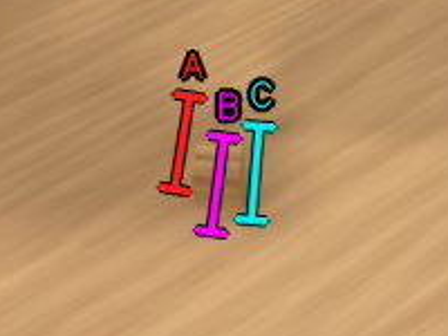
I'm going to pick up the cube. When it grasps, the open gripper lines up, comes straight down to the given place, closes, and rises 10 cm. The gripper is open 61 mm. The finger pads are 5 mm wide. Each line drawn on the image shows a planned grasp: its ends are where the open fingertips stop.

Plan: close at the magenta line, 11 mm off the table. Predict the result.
It's held firmly, and lifts cleanly.
